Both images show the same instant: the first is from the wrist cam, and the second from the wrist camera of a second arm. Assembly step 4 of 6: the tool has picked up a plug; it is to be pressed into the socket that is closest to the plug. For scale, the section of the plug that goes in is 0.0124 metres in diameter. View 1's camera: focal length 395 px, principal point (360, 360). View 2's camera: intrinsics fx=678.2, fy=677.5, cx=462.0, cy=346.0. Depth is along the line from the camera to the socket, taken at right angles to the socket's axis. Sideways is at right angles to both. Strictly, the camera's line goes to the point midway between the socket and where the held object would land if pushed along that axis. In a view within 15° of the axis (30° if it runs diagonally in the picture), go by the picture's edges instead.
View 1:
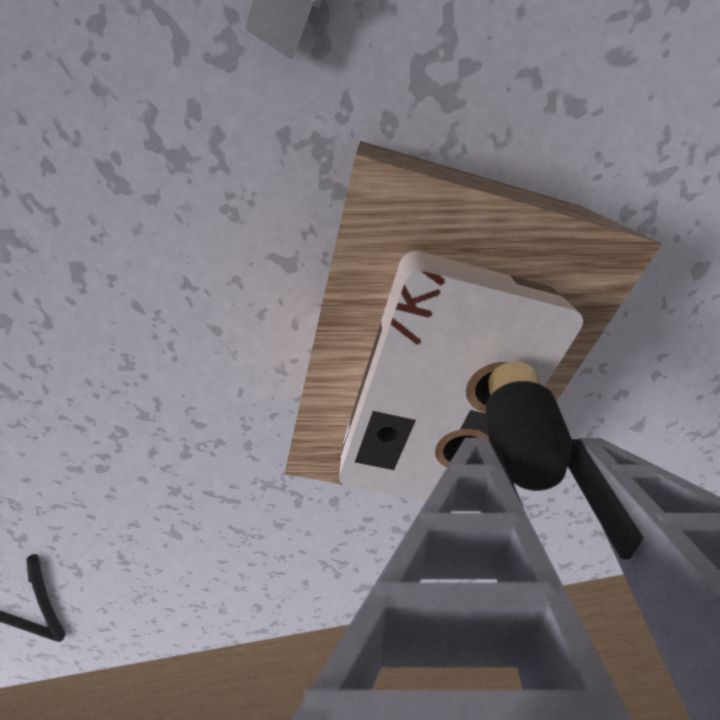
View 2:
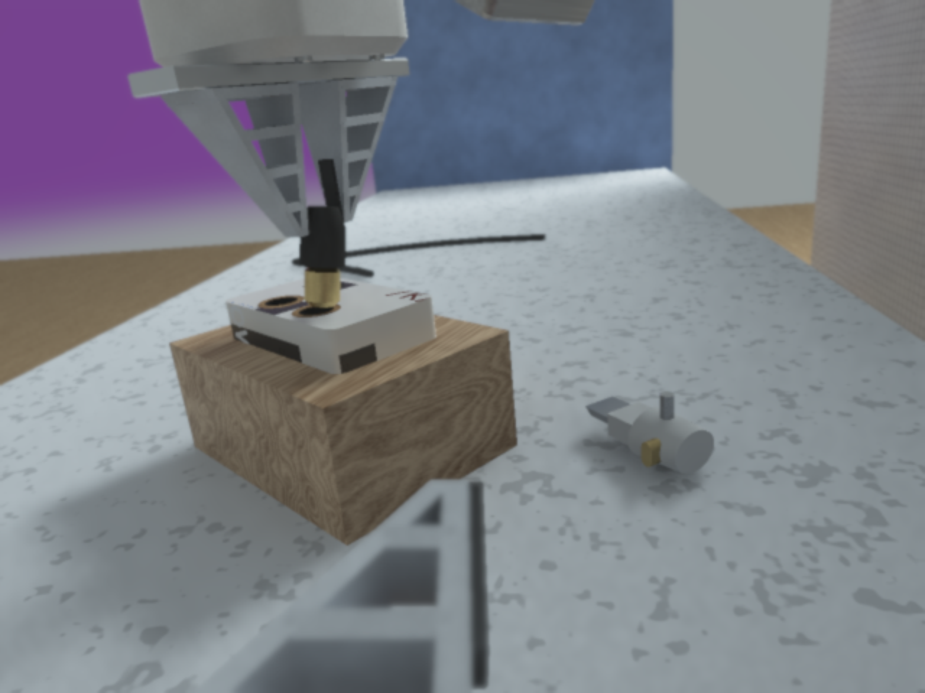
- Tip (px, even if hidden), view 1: (512, 379)
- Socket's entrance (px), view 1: (498, 388)
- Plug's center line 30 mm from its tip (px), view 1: (532, 456)
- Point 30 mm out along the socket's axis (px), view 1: (536, 472)
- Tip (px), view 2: (322, 305)
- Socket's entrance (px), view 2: (316, 310)
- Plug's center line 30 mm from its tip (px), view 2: (323, 218)
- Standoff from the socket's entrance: 3 mm
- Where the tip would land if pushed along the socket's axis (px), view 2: (323, 312)
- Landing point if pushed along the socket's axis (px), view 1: (509, 372)

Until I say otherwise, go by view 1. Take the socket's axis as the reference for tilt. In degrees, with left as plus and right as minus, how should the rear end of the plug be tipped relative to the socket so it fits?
-7°

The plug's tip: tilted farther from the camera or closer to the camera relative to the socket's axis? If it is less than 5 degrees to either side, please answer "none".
Farther

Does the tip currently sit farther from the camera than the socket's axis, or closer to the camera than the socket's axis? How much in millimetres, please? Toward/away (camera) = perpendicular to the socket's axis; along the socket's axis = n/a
Closer, 3 mm

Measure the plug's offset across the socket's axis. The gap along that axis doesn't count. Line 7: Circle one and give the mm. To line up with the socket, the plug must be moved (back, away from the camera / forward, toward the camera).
Back, away from the camera, 3 mm
